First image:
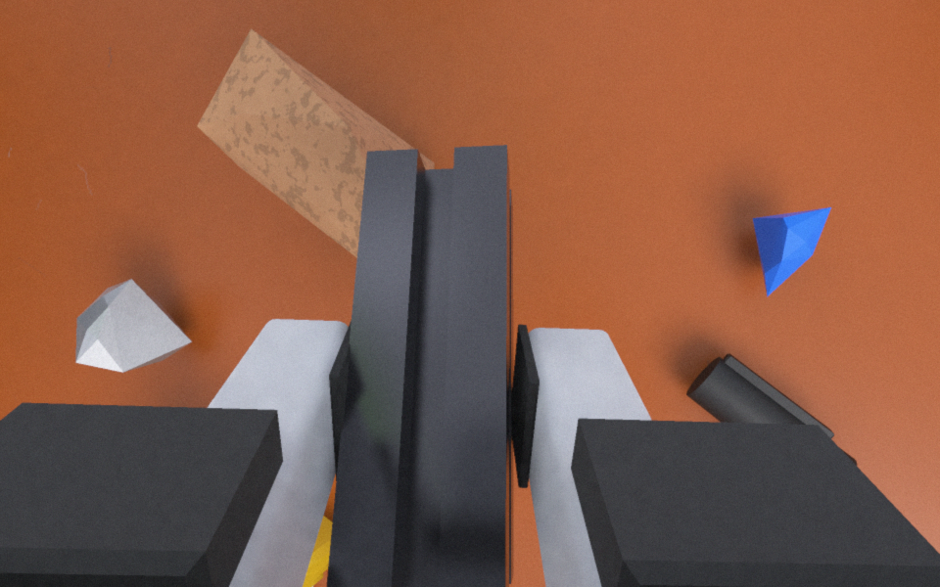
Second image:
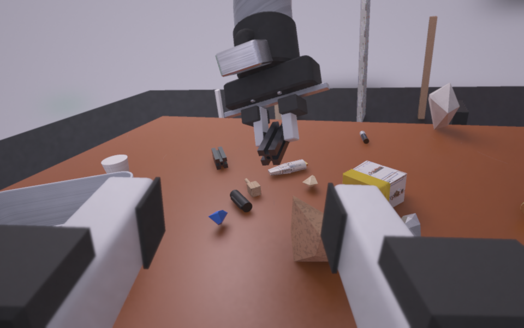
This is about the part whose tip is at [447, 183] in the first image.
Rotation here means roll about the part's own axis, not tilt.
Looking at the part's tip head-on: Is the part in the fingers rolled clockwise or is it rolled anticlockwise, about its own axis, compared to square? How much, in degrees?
9° clockwise
